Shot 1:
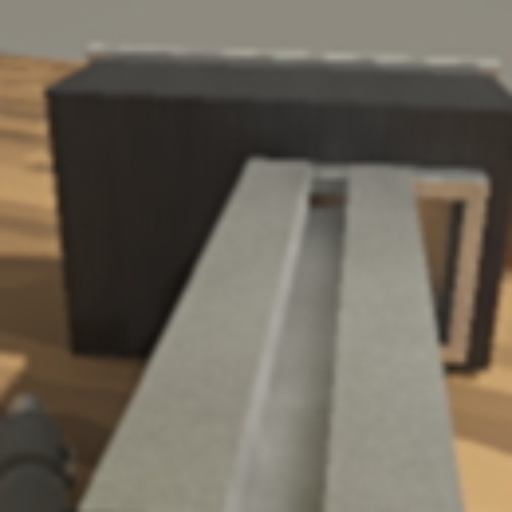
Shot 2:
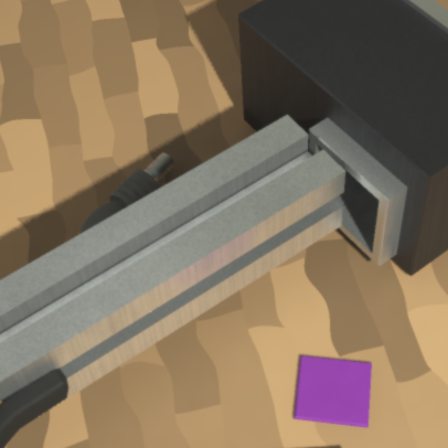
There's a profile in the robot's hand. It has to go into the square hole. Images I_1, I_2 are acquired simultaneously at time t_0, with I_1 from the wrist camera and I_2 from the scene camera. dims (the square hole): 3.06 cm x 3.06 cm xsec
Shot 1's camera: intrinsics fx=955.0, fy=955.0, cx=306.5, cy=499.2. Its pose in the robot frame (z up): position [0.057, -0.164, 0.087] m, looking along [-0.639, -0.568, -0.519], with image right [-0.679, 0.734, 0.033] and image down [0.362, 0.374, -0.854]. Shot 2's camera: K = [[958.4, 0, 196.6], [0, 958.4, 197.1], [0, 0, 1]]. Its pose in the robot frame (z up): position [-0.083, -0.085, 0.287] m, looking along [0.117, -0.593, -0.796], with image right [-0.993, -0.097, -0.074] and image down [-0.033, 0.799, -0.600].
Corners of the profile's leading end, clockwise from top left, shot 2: (287, 114), (345, 170), (341, 225), (287, 170)
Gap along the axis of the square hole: 3.3 mm
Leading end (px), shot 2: (314, 170)
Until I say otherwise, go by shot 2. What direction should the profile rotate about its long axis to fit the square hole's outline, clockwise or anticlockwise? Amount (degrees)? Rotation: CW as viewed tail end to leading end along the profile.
0 degrees
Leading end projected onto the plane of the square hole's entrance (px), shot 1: (326, 238)
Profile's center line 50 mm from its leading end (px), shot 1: (313, 338)
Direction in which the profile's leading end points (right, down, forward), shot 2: [0.83, -0.49, 0.28]
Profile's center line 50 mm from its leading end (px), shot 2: (191, 245)
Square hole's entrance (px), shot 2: (344, 199)
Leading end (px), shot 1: (326, 242)
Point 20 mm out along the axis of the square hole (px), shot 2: (298, 230)
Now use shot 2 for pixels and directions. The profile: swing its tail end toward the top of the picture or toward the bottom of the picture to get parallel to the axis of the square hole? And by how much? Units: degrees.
Down, 2 degrees
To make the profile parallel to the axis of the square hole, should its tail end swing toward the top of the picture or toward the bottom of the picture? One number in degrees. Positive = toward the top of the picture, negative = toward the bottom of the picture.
-2
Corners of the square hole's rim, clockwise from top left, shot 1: (309, 192), (466, 198), (449, 346), (304, 341)
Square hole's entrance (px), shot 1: (382, 272)
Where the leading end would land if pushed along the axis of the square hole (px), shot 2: (322, 166)
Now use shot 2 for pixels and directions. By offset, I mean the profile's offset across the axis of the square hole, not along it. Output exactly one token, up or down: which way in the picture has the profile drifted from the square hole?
up
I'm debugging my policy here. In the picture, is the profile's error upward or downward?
Upward
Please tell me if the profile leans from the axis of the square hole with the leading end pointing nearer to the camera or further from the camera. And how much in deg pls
Nearer, 1 degree
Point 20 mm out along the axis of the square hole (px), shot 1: (387, 307)
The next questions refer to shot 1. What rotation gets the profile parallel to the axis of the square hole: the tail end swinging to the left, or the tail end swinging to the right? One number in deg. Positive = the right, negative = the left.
2
